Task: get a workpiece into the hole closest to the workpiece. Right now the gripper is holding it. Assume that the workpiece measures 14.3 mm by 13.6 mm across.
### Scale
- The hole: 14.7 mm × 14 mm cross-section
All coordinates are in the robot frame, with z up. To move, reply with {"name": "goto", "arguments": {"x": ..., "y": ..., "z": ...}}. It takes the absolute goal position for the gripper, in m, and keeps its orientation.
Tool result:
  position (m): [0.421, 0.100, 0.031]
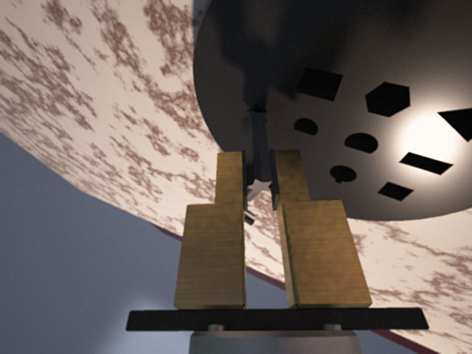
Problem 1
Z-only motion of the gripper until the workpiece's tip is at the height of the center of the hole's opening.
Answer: {"name": "goto", "arguments": {"x": 0.421, "y": 0.100, "z": 0.026}}
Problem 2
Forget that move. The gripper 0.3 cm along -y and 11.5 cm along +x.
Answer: {"name": "goto", "arguments": {"x": 0.536, "y": 0.097, "z": 0.031}}
